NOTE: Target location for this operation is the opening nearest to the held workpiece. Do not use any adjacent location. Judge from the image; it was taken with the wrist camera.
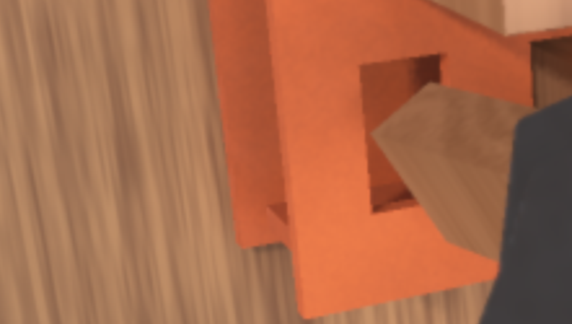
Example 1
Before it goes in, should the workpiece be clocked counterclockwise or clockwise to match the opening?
clockwise
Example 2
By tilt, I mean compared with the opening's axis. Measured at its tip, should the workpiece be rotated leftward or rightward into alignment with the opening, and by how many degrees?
Rightward, 9°
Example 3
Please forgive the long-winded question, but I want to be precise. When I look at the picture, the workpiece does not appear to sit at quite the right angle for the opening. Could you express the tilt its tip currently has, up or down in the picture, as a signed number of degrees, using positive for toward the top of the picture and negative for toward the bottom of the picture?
-4°
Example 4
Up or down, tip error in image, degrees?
Down 4°
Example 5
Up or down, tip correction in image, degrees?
Up 4°
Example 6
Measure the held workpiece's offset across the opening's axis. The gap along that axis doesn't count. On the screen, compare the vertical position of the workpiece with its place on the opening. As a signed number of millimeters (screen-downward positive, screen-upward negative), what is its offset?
+1.0 mm
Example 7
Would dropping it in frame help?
No
